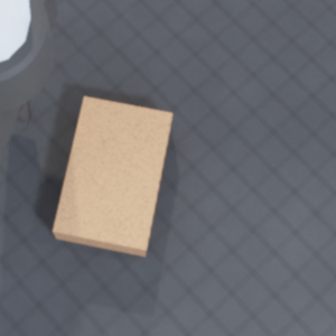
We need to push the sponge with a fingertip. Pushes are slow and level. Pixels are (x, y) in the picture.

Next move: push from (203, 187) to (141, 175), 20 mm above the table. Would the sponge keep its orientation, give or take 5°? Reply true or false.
true
